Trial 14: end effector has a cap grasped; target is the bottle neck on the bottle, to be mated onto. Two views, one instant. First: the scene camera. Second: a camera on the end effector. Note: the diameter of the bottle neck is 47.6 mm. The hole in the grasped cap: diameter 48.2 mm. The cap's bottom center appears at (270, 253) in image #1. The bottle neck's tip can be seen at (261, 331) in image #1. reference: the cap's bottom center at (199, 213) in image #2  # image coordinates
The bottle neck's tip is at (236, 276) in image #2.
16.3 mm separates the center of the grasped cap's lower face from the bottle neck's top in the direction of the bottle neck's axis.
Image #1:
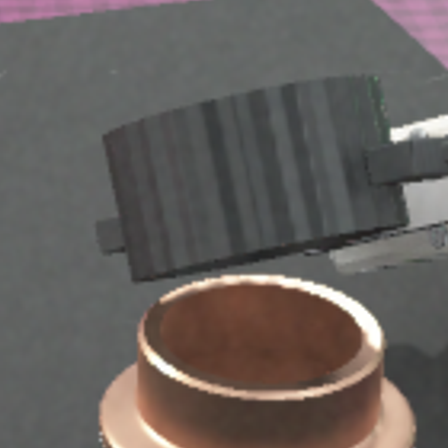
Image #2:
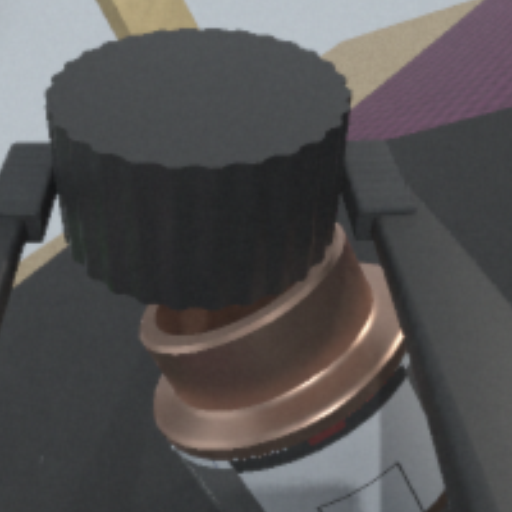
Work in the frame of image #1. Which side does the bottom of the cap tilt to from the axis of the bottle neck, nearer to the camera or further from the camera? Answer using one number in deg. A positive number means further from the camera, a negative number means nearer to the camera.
-30

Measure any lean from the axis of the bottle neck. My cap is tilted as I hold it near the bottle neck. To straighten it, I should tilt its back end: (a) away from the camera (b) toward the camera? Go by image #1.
b

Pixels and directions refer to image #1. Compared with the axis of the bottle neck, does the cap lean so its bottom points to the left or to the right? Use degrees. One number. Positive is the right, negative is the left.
15

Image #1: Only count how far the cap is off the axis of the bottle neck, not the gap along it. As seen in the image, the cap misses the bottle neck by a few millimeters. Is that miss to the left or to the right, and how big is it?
To the right, 1 mm

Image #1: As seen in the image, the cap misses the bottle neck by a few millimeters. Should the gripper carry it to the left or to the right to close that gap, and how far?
To the left, 1 mm

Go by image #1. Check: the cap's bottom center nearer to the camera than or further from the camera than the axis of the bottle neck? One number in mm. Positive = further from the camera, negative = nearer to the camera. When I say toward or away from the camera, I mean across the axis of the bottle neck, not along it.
2

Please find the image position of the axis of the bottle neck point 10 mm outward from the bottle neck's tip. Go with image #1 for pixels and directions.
(263, 286)

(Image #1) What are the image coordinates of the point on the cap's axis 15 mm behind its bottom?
(254, 177)

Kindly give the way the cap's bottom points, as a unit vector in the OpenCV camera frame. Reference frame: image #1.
[0.20, 0.98, -0.04]

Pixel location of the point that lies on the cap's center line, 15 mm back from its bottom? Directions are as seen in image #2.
(198, 149)

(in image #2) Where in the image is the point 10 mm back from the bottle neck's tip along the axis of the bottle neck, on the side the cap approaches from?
(214, 236)

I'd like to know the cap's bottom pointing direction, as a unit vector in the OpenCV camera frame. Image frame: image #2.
[0.01, 0.87, 0.49]

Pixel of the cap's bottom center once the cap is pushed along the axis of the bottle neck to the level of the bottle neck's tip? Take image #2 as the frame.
(236, 280)

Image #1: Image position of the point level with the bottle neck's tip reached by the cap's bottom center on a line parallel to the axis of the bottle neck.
(266, 328)

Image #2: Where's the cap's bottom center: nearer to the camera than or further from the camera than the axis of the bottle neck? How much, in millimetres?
2 mm nearer

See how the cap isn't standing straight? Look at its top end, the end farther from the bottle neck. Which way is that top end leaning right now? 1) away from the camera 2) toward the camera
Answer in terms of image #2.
2
